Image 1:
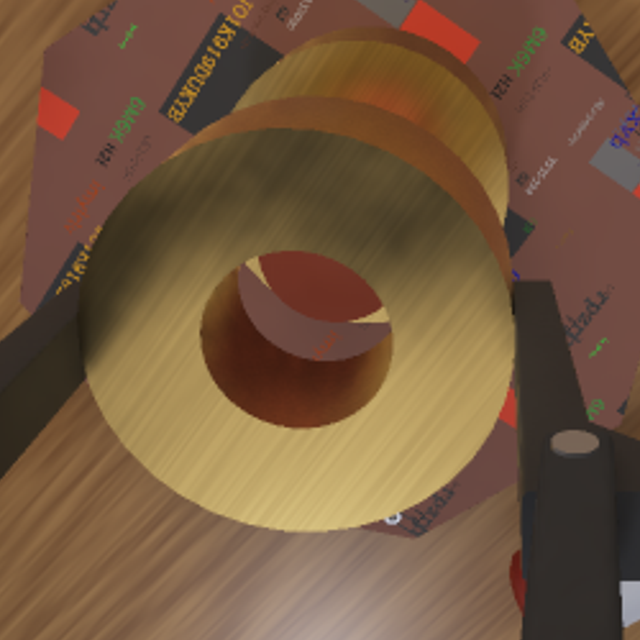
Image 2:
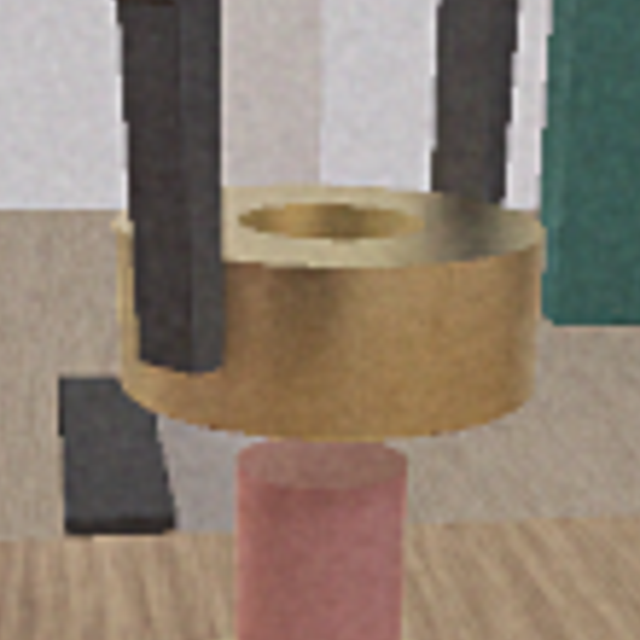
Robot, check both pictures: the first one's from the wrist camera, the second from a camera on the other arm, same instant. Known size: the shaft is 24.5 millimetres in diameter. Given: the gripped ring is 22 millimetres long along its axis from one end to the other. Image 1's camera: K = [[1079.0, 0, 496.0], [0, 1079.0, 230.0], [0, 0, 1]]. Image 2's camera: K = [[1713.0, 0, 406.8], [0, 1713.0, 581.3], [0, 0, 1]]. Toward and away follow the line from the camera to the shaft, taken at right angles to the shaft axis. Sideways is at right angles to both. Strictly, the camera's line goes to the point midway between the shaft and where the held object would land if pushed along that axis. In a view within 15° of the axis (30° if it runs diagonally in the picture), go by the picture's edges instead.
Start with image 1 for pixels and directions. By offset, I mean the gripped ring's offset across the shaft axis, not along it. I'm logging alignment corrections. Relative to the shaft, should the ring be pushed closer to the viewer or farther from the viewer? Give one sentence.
It should be pushed closer to the viewer.

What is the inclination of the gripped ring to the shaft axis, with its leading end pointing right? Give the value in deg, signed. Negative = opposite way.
0.0
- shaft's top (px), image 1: [333, 251]
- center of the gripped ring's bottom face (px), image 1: [322, 284]
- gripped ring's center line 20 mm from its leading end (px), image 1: [299, 336]
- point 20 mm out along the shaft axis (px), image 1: [313, 296]
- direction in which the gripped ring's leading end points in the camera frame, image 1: [0.00, -0.30, 0.95]
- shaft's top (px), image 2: [321, 460]
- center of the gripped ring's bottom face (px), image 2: [328, 378]
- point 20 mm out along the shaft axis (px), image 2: [323, 322]
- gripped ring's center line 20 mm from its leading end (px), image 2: [331, 234]
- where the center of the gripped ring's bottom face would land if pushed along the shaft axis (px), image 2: [327, 461]
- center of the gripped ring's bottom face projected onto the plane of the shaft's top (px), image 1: [333, 257]
